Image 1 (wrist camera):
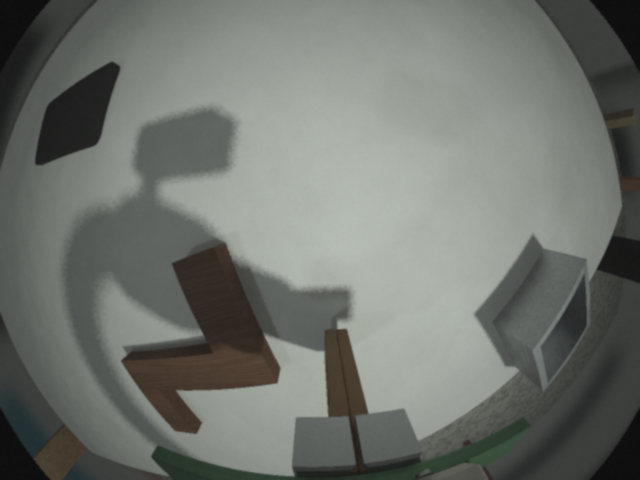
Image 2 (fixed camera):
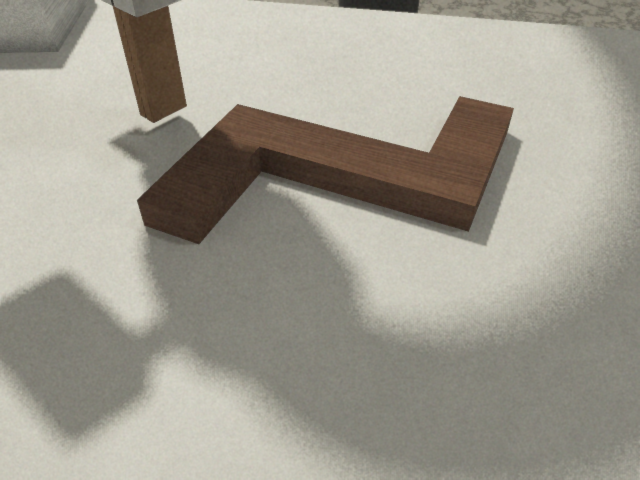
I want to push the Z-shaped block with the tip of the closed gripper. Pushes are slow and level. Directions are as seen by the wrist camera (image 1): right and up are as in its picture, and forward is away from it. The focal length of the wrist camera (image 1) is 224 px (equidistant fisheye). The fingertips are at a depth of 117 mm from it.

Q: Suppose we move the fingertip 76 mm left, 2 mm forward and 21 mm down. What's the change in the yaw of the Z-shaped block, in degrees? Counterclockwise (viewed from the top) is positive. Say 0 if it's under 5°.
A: 0
